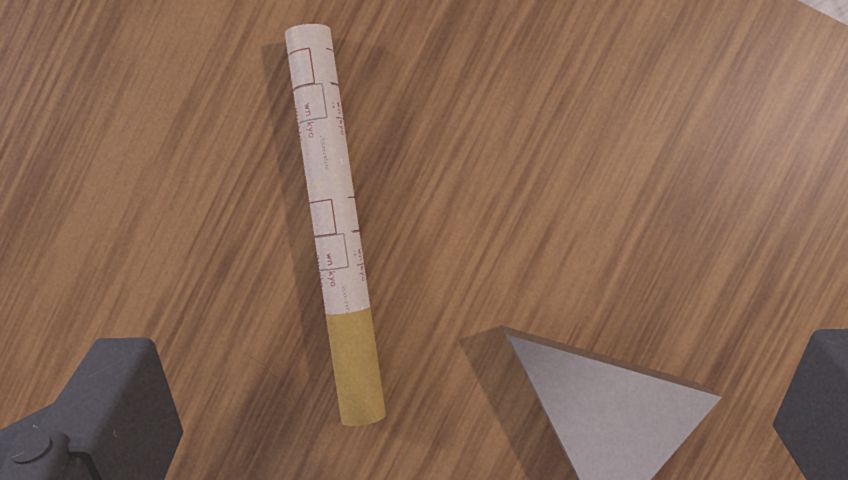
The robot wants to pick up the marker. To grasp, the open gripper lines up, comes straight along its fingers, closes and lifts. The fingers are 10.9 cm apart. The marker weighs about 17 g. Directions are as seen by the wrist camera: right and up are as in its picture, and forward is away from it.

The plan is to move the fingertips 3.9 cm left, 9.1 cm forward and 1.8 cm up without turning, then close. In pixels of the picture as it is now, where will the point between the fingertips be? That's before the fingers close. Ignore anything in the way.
(333, 262)

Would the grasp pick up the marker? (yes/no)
no

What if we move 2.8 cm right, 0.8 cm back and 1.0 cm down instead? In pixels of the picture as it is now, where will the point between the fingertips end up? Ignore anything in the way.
(656, 455)

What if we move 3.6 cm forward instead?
(466, 347)

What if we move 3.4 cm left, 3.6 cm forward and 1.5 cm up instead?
(319, 284)

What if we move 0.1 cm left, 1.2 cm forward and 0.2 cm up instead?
(469, 359)
